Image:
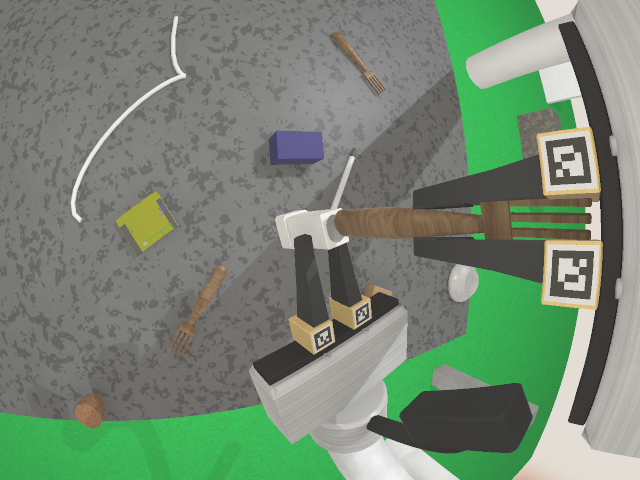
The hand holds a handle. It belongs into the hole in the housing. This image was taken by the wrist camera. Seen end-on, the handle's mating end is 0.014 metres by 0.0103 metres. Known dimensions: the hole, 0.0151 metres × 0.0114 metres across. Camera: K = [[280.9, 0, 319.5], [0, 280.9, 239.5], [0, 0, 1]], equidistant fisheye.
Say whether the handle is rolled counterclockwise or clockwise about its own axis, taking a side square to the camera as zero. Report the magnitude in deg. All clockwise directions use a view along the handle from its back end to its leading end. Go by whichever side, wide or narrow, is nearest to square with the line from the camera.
26 degrees counterclockwise
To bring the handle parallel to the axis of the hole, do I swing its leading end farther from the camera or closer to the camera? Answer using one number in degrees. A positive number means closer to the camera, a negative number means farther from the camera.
-3
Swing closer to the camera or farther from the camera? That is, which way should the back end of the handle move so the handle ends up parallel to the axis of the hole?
closer
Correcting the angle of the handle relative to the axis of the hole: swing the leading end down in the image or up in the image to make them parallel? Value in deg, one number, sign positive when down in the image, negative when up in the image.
1
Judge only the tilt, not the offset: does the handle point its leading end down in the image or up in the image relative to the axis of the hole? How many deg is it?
1 degree up
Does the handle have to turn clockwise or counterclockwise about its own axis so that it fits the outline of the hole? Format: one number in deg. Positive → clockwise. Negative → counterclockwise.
11
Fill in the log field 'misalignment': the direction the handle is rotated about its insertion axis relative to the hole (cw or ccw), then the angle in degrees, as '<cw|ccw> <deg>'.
ccw 11
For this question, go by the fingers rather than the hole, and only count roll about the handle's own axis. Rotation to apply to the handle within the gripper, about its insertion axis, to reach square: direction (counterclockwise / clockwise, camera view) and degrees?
clockwise, 27°
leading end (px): [338, 223]
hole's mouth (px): [335, 228]
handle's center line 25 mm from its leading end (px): [375, 223]
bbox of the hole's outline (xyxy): [326, 214, 344, 242]
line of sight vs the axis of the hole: 39 degrees
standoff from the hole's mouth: 3.2 mm
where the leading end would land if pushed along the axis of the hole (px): [334, 223]
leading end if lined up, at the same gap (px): [339, 228]
